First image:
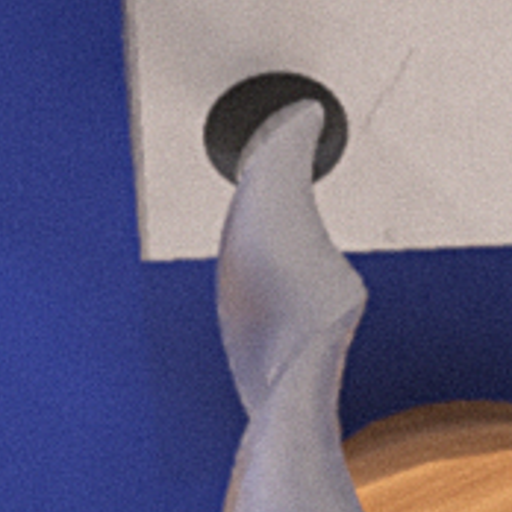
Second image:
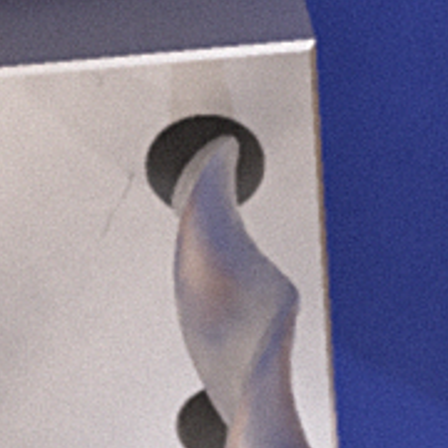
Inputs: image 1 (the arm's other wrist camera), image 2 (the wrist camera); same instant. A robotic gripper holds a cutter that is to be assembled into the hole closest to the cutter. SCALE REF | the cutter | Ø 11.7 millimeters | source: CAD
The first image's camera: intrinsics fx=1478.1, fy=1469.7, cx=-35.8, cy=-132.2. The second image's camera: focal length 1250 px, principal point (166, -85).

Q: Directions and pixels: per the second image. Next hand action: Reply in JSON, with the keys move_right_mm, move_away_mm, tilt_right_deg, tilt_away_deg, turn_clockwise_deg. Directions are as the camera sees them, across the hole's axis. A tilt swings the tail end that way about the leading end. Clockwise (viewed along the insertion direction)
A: {"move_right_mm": 0.1, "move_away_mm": -0.1, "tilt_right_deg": -6, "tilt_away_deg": 0, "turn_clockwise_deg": 0}
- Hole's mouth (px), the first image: (275, 134)
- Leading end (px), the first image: (279, 145)
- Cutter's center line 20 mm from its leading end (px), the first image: (290, 284)
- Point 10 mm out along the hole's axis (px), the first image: (292, 196)
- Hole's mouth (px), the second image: (205, 166)
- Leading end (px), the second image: (205, 177)
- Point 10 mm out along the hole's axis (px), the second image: (209, 220)
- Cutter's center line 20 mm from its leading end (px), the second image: (235, 294)
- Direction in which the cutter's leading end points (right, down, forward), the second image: [-0.12, -0.37, 0.92]
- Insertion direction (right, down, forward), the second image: [-0.01, -0.38, 0.92]
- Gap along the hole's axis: 2 mm
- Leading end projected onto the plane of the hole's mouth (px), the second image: (204, 166)
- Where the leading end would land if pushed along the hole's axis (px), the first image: (276, 133)

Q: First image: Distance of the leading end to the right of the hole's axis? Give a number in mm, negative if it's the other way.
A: 0

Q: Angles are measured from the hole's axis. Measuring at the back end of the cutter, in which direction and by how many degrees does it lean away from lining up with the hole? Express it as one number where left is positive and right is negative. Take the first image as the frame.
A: +6°

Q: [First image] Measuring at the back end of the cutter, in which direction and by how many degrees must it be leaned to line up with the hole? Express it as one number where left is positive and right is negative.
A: -6°
